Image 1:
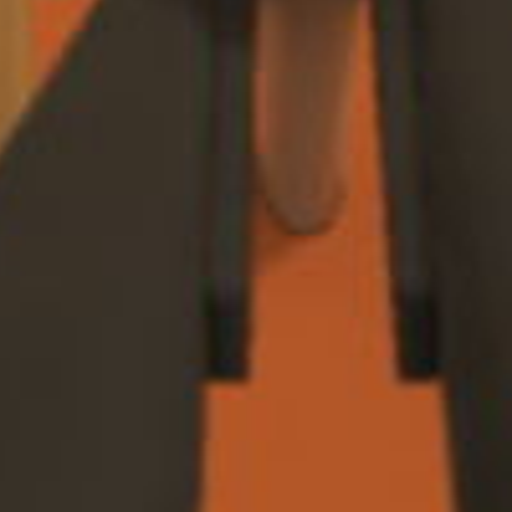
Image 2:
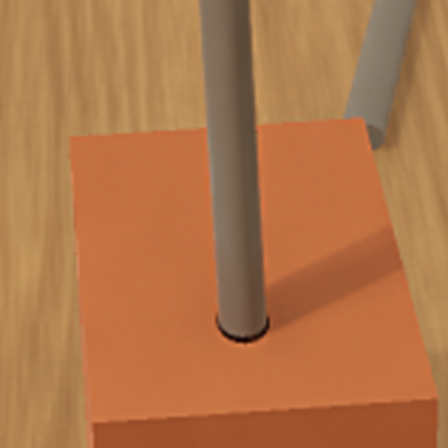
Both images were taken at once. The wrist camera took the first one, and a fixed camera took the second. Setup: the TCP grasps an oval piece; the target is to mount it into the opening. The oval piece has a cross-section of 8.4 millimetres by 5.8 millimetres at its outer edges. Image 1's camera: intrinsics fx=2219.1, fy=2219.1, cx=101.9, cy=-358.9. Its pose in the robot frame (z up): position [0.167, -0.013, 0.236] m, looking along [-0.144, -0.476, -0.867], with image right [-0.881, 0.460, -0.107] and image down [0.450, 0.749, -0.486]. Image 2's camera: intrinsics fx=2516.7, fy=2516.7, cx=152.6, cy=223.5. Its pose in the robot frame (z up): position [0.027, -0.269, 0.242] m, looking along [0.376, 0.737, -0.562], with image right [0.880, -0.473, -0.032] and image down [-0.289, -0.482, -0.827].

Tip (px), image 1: (301, 179)
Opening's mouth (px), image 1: (301, 181)
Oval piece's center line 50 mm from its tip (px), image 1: (309, 10)
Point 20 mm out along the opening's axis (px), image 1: (293, 103)
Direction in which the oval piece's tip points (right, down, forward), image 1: [0.07, 0.42, 0.91]
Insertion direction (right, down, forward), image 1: [0.11, 0.49, 0.87]
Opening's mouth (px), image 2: (242, 321)
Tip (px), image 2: (242, 318)
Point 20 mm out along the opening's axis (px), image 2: (240, 182)
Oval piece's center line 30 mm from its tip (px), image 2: (229, 94)
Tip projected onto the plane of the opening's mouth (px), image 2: (242, 321)
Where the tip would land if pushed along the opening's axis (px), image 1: (301, 181)

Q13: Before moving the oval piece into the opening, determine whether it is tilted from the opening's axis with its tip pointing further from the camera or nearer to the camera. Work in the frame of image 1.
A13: Further

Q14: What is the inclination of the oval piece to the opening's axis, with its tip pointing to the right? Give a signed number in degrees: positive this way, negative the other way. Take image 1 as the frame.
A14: -1.7

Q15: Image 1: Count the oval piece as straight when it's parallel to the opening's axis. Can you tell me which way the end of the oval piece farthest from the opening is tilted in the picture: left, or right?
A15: Right

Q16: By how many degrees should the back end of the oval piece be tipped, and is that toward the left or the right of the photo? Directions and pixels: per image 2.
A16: 2.1°, toward the right.

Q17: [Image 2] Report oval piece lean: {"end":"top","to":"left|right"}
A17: {"end":"top","to":"left"}
